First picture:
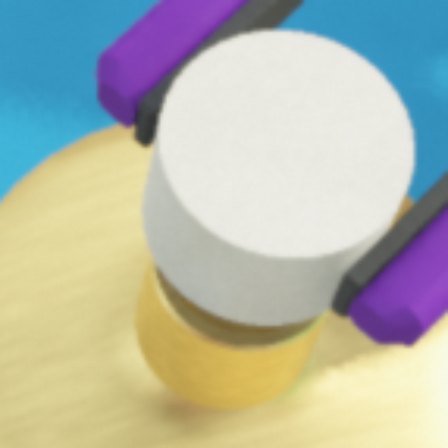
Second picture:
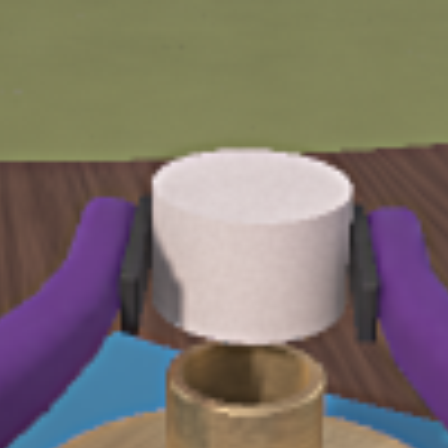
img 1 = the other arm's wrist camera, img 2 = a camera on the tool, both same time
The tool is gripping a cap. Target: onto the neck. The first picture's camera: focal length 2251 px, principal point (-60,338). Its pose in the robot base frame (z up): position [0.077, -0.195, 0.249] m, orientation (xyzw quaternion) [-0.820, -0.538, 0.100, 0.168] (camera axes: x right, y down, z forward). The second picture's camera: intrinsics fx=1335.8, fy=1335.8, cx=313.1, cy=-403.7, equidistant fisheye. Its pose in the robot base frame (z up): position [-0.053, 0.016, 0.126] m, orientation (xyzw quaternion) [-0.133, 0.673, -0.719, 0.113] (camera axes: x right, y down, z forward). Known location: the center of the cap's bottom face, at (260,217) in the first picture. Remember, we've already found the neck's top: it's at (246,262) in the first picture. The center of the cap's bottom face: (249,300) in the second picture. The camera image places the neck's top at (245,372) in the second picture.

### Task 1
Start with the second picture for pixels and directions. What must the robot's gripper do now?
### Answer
It's lined up and straight, so guide it straight on.
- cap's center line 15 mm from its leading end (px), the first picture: (284,146)
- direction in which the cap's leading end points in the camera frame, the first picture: [-0.02, 0.39, 0.92]
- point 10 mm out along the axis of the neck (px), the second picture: (247,304)
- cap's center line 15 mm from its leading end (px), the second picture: (252,190)
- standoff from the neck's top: 10.5 mm
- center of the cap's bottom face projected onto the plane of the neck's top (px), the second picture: (246,372)
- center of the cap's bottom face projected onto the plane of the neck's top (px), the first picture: (244,261)
